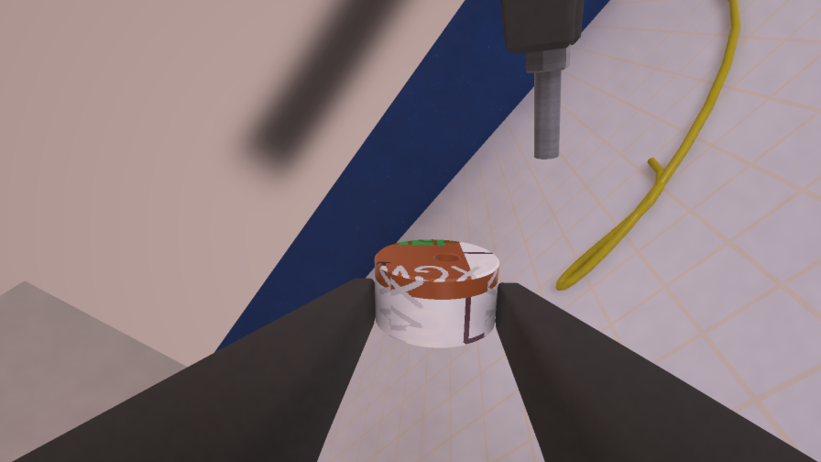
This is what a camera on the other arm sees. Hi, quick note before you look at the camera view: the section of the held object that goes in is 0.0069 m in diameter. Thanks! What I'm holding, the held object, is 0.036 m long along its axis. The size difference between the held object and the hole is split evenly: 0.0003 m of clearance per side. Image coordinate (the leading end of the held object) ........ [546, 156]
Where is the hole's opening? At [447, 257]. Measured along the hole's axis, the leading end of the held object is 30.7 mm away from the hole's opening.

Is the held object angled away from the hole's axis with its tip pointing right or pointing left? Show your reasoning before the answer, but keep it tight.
Tip at [546, 156]
20 mm back along its center line: [547, 83]
If it were straight, that would be at [553, 82]
The difference has a component of 7.7 px left
At about 3.83 px/mm, that's 7.7 / 3.83 = 2.0 mm
Its back end leans asin(2.0 / 20) = 6° that way, so its tip points right
Answer: Right
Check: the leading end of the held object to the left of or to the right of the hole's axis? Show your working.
Tip at [546, 156], hole at [447, 257]
Gap along the axis ≈ 30.7 mm
Pushed straight in, it lands at [536, 256]
Its miss has a component of 88.9 px right
Scale that way ≈ 3.31 px/mm
Offset = 88.9 / 3.31 = 26.9 mm
Answer: Right
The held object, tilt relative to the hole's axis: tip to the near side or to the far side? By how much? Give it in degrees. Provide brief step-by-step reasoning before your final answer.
If it were straight, the held object would be seen about 86° from end-on
It's seen about 75° from end-on
Its back end leans 86 - 75 = 11° to the near side, so its tip points to the far side
Answer: 11° to the far side
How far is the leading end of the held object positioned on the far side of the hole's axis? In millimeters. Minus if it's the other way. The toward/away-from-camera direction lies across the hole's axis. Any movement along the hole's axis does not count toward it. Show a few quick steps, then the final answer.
Tip at [546, 156], hole at [447, 257]
Gap along the axis ≈ 30.7 mm
Pushed straight in, it lands at [536, 256]
Its miss has a component of 8.2 px to the far side
Scale that way ≈ 1.02 px/mm
Offset = 8.2 / 1.02 = 8.0 mm
Answer: 8.0
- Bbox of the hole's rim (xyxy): [434, 253, 459, 261]
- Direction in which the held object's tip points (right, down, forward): [0.13, 0.90, 0.41]
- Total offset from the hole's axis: 28.0 mm
